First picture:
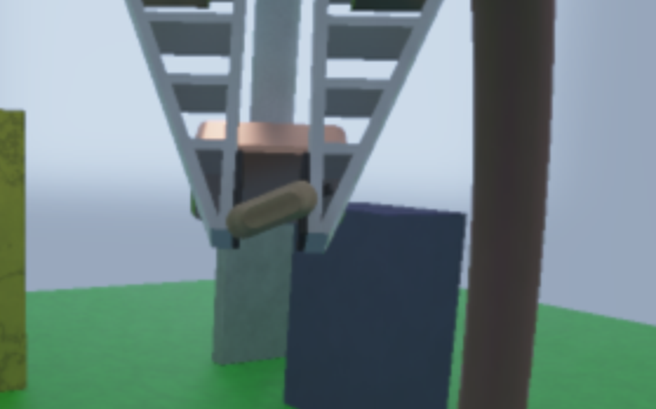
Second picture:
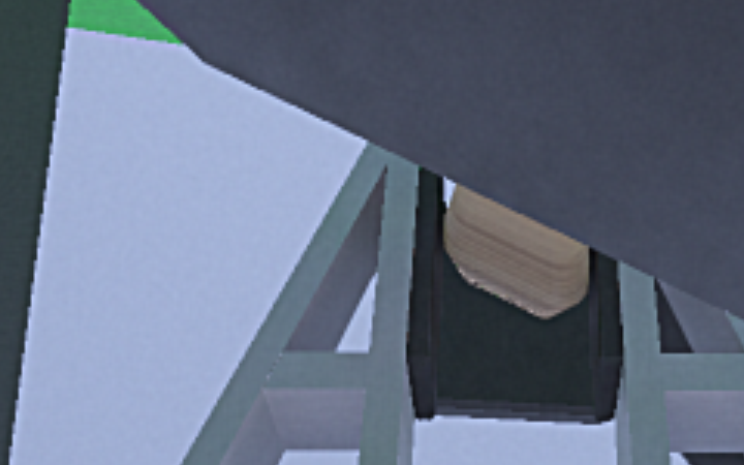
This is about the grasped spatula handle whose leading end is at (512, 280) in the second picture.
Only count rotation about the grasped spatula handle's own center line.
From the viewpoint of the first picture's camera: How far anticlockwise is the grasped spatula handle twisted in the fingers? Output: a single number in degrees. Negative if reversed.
+24.2

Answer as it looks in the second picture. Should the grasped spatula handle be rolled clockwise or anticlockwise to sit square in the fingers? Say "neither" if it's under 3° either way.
anticlockwise

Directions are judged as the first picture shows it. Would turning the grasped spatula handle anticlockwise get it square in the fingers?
no

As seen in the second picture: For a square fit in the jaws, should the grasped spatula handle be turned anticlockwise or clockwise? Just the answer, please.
anticlockwise
